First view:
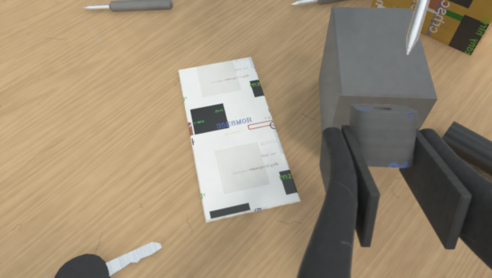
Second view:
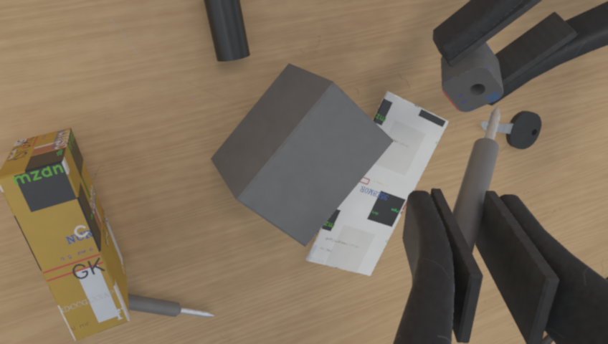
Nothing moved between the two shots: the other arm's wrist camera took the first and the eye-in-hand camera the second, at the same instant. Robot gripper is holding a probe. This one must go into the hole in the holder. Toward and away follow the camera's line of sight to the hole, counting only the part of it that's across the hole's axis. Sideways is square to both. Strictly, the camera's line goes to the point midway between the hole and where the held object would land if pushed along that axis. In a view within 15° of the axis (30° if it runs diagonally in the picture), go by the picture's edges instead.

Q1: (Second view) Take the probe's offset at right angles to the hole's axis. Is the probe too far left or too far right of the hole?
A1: right
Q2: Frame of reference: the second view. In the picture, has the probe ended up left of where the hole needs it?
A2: No
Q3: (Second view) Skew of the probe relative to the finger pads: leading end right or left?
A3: right
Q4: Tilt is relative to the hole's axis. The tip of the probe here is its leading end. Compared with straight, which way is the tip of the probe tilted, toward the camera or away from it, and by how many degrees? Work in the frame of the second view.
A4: Away from the camera, 9.4°
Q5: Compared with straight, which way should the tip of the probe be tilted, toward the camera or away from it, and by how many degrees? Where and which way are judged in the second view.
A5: Toward the camera, 9.4°
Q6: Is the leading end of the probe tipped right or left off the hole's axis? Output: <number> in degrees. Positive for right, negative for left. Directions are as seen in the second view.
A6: 13.6
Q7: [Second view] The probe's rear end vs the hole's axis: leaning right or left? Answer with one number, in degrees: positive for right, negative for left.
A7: -13.6
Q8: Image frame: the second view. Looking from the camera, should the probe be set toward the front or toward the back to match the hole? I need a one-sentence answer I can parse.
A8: It should be set toward the back.
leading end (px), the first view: [407, 54]
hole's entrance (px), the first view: [382, 108]
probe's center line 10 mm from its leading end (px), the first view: [418, 18]
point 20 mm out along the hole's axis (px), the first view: [389, 38]
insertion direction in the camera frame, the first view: [-0.02, 0.97, 0.22]
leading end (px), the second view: [497, 106]
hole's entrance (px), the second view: [477, 89]
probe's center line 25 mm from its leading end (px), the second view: [482, 158]
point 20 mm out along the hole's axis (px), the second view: [482, 131]
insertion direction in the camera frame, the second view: [0.15, -0.78, 0.61]
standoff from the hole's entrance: 16 mm
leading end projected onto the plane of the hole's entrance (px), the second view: [493, 74]
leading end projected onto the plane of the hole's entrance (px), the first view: [401, 112]
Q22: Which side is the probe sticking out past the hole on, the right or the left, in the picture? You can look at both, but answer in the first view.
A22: right
